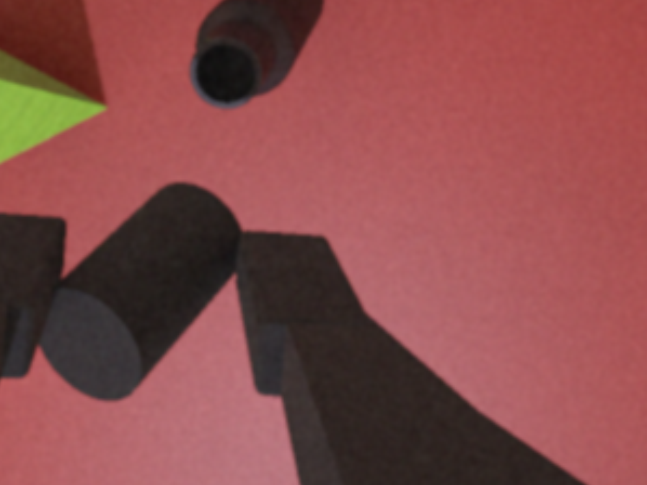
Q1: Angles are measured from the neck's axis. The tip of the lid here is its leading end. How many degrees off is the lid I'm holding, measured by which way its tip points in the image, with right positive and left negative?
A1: 17°
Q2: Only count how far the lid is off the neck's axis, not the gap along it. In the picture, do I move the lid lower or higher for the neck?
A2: Move it higher in the picture.
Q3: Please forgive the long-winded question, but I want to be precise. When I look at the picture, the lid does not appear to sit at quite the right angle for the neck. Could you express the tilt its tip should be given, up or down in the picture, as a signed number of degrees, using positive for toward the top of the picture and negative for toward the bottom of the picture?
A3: -10°
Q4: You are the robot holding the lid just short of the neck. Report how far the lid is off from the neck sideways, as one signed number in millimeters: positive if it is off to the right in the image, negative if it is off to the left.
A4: +0.8 mm
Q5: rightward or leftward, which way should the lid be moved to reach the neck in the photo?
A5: leftward
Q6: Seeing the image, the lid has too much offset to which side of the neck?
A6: The right
